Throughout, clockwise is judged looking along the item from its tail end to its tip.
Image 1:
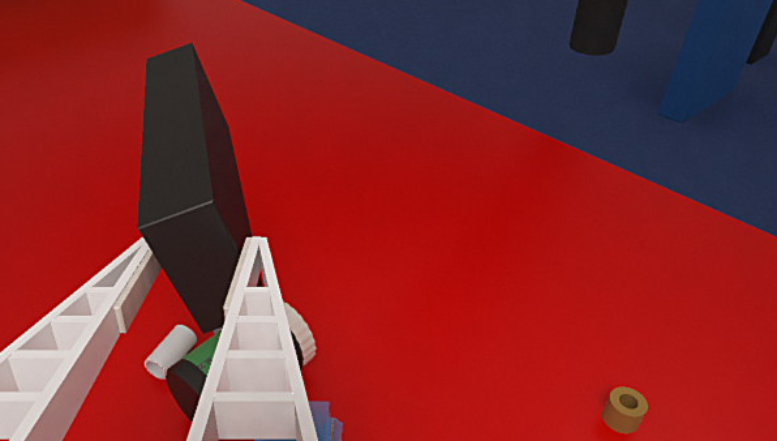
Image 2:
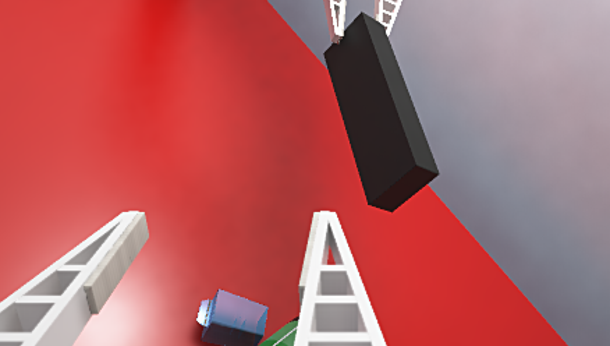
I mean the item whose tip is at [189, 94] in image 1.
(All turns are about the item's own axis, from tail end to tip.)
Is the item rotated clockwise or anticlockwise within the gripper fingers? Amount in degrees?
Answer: 15.1° anticlockwise
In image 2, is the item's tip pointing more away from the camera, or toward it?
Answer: Toward
